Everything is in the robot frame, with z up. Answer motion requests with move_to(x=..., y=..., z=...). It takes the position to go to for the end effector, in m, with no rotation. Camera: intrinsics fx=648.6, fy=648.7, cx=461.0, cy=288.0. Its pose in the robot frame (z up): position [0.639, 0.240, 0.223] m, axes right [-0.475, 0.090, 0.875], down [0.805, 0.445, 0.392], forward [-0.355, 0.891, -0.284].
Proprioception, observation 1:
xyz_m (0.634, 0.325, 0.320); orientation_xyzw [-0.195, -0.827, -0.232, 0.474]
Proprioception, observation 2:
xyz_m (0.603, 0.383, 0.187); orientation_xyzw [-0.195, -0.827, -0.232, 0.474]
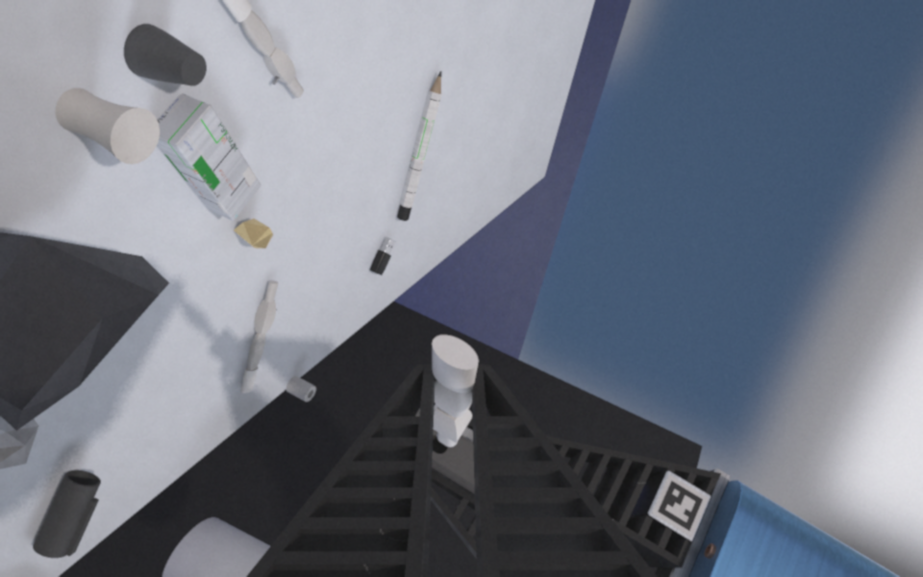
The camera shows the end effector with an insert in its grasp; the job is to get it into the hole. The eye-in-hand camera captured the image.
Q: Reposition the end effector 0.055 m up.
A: move_to(x=0.603, y=0.383, z=0.242)
